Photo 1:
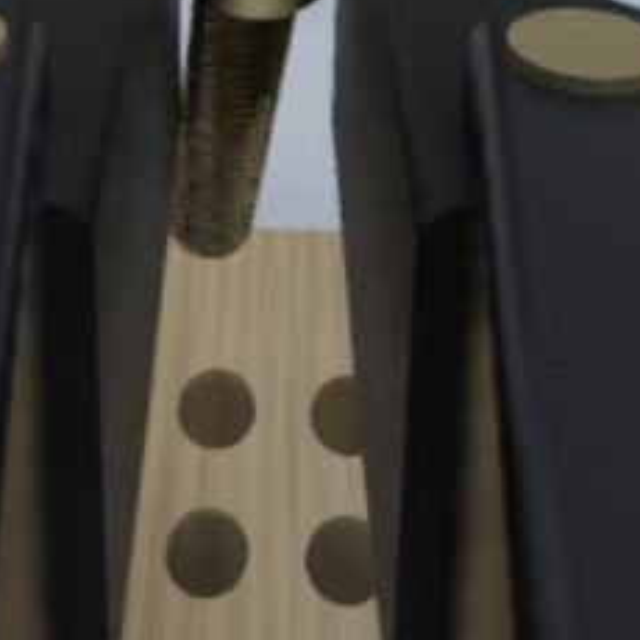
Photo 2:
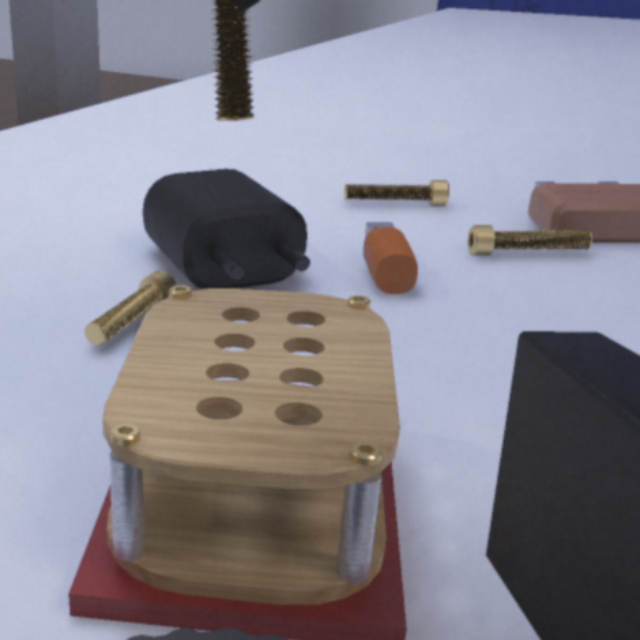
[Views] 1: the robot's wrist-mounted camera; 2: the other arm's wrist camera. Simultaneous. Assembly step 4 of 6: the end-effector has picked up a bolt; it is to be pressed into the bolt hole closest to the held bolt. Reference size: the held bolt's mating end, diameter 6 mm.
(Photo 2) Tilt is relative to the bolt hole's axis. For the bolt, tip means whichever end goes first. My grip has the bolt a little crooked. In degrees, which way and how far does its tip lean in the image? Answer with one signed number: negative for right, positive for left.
-4°

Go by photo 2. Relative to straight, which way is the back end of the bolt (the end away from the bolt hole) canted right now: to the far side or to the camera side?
Far side
